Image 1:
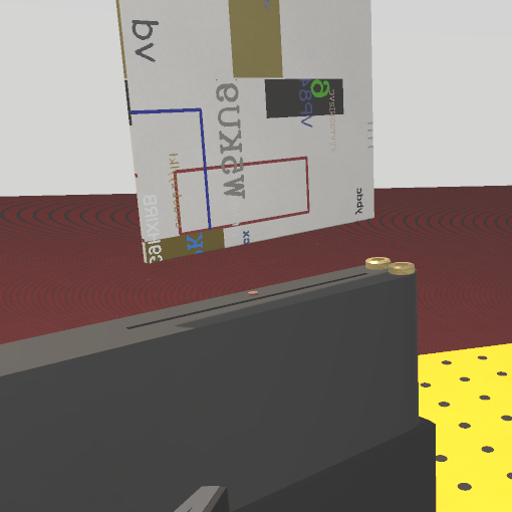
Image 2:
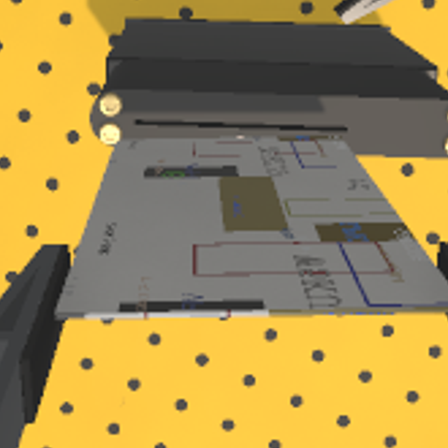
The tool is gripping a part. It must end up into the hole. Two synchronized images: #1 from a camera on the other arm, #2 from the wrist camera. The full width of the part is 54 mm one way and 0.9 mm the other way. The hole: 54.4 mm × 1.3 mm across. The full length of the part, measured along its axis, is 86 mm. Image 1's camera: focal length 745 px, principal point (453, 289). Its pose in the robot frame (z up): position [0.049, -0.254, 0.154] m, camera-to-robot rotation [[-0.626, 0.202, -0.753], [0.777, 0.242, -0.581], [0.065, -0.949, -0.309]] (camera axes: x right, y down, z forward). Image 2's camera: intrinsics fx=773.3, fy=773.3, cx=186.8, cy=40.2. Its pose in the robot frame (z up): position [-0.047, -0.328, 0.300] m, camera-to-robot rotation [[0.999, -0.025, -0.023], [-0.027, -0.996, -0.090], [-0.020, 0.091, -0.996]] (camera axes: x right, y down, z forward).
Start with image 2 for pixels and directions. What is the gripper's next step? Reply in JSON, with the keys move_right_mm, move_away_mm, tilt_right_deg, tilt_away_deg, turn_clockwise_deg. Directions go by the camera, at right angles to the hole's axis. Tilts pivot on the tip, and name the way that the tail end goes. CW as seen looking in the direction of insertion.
{"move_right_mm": 3.6, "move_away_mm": 0.5, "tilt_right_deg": -1, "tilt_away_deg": 2, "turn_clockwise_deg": 3}
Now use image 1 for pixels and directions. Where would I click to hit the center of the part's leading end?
(274, 237)
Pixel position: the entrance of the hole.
(263, 297)
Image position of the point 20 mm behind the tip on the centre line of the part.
(269, 134)
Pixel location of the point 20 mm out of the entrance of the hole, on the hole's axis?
(256, 195)
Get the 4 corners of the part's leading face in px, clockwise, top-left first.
(151, 261), (366, 218), (369, 219), (154, 262)
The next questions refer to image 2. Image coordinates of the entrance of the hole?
(241, 125)
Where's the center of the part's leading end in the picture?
(228, 139)
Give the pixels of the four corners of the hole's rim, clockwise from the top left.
(138, 120), (343, 126), (343, 131), (138, 124)
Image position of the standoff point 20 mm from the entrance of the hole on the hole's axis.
(244, 150)
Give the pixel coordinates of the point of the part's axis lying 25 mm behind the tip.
(233, 171)
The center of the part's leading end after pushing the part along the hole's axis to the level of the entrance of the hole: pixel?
(226, 125)
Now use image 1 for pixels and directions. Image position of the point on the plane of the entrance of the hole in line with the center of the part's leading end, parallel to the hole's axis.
(278, 293)
